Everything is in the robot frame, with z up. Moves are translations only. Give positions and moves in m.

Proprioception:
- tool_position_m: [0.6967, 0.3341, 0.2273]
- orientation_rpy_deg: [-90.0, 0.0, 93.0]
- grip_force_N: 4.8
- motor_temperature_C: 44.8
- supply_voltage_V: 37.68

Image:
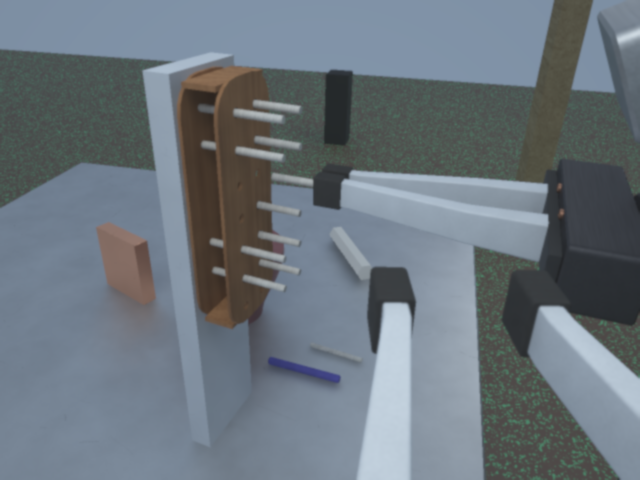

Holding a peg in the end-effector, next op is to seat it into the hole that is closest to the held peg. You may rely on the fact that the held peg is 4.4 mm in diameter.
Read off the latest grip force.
4.8 N
